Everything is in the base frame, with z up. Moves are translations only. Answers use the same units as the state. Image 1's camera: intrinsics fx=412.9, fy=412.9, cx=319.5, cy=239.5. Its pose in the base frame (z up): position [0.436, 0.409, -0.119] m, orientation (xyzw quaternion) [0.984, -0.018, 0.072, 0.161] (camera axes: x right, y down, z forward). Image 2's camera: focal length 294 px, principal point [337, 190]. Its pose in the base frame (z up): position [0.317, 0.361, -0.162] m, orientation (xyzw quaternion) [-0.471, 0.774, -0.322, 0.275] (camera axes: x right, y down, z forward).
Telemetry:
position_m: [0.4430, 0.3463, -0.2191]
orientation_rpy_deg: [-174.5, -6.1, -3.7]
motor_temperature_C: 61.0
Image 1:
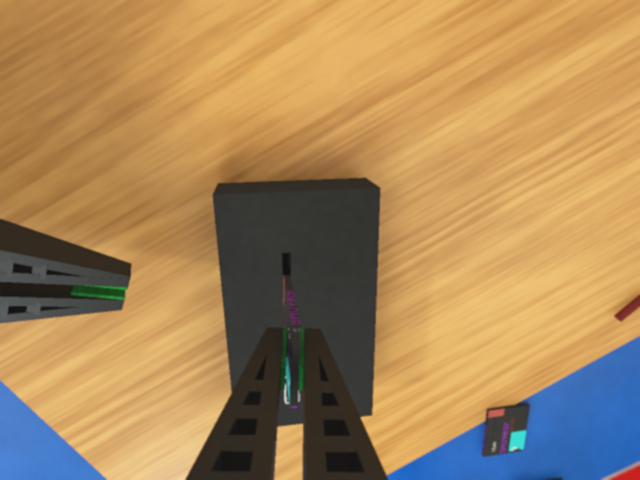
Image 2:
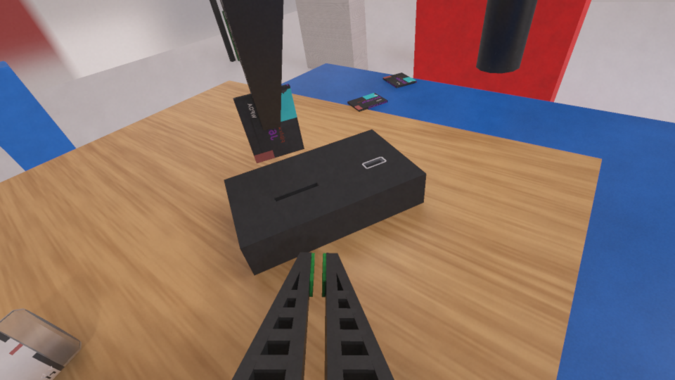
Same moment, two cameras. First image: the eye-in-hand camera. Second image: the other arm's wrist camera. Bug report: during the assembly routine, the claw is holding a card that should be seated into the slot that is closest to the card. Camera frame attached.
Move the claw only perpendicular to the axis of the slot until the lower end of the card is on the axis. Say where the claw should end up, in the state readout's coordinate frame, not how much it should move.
[0.4452, 0.3432, -0.2191]

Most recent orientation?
[-174.5, -6.1, -3.7]

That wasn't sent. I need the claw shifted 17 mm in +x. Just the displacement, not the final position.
[0.0170, 0.0000, 0.0000]
